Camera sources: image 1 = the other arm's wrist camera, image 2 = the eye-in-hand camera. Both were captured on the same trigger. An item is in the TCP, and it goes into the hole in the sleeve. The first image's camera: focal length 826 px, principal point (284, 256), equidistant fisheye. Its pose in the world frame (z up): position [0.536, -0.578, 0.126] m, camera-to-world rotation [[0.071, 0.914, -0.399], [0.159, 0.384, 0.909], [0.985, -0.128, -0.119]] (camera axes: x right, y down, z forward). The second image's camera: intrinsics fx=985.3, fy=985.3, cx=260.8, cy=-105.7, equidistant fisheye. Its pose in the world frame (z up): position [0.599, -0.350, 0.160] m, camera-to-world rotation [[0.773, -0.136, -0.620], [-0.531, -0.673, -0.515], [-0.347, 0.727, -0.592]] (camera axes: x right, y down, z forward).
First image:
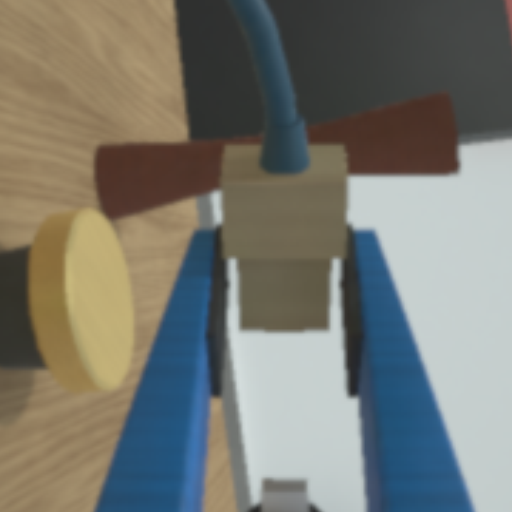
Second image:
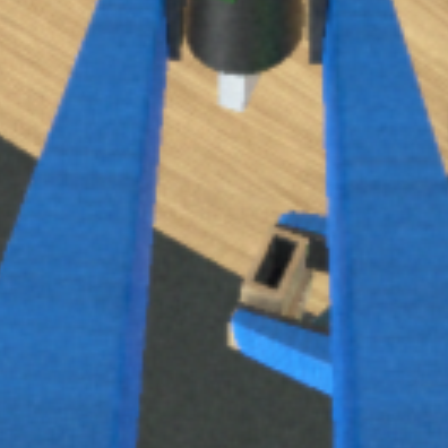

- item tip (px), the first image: (285, 485)
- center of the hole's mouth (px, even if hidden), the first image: (284, 316)
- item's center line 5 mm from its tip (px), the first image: (285, 502)
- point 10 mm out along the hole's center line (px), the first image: (284, 369)
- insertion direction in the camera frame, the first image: [0.00, -0.83, -0.56]
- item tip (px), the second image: (243, 85)
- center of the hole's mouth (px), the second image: (275, 261)
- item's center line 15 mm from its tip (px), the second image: (244, 7)
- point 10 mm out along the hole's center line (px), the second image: (278, 232)
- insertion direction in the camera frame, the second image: [-0.03, 0.76, 0.65]
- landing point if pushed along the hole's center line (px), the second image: (239, 249)
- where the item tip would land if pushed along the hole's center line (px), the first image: (285, 288)

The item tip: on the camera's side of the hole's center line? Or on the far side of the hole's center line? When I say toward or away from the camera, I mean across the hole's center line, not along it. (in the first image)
far side

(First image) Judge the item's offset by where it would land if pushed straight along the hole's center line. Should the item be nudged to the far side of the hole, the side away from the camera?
No

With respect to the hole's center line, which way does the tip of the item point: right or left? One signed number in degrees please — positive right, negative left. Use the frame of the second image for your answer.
0

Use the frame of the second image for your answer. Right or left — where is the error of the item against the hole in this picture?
Left

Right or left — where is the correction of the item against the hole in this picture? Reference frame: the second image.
Right
